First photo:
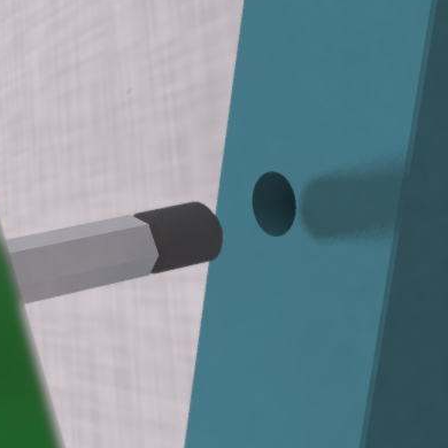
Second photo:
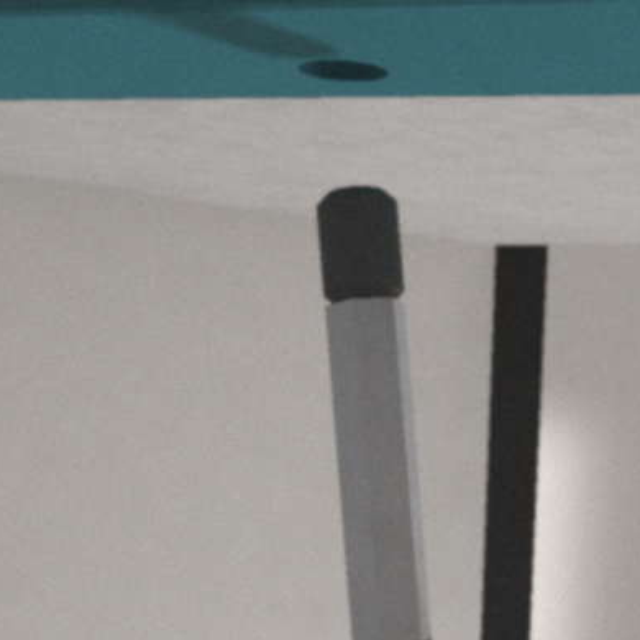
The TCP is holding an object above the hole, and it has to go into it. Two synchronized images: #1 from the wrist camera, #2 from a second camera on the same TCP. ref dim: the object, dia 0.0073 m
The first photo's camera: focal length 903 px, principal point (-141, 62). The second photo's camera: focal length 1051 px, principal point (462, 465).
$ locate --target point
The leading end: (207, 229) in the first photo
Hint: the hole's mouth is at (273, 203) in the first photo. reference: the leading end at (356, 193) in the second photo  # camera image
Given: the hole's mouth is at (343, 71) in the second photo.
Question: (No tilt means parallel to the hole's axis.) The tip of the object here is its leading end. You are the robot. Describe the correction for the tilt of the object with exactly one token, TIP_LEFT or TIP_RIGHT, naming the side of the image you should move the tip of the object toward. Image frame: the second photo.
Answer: TIP_RIGHT
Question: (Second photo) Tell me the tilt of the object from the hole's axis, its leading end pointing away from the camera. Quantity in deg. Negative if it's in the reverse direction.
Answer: 9
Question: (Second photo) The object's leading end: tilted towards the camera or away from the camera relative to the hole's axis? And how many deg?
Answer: Away, 9 deg
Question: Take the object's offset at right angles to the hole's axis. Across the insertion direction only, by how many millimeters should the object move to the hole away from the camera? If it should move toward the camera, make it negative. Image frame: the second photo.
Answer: +3.7 mm
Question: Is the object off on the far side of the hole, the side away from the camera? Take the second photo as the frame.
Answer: No
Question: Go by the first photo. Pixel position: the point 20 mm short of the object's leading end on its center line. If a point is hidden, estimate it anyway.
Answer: (65, 260)
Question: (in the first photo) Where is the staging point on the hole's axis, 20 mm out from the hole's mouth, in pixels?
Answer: (132, 202)
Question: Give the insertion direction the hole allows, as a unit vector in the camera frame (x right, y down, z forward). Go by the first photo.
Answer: [0.97, 0.04, 0.23]
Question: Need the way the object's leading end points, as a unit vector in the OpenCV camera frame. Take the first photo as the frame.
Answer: [0.94, -0.12, 0.32]
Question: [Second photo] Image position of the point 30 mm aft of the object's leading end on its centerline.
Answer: (383, 528)
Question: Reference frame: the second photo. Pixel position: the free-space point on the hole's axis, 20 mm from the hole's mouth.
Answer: (339, 293)
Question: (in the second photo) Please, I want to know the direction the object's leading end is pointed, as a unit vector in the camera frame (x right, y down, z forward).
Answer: [-0.08, -1.00, 0.01]
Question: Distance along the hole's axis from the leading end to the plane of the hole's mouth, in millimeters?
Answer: 11.3 mm
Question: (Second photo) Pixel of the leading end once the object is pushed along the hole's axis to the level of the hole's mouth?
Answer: (358, 62)
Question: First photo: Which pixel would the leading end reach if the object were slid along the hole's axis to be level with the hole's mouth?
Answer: (287, 229)
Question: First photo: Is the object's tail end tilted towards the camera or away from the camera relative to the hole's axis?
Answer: Towards
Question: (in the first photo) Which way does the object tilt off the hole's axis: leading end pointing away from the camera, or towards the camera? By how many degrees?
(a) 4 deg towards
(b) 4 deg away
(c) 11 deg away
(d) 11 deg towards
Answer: b
